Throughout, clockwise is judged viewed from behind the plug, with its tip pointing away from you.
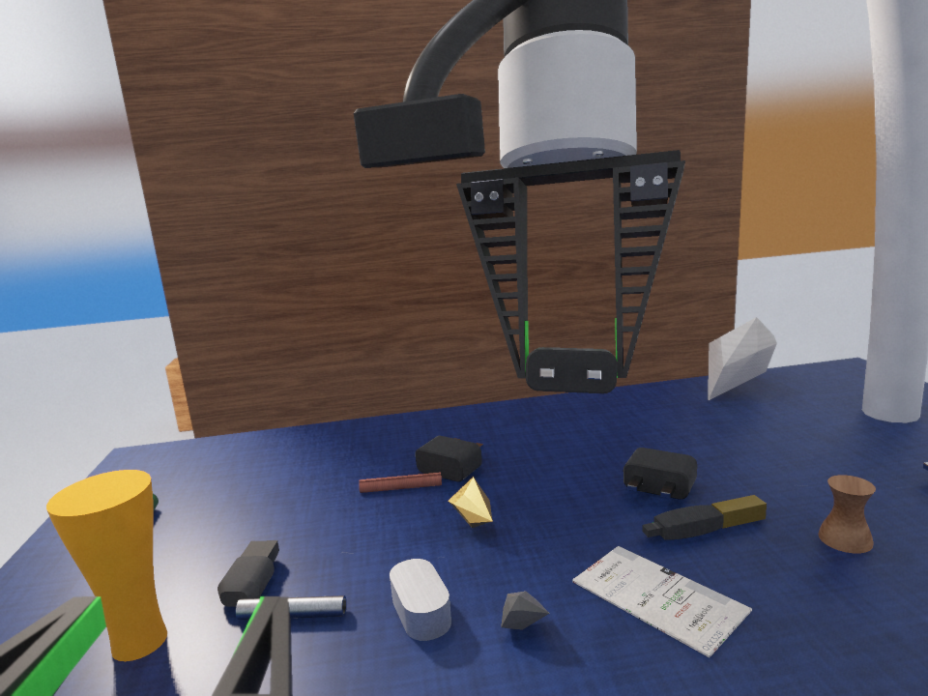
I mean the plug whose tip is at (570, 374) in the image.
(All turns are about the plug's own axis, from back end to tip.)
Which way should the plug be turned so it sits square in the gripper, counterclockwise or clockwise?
Clockwise
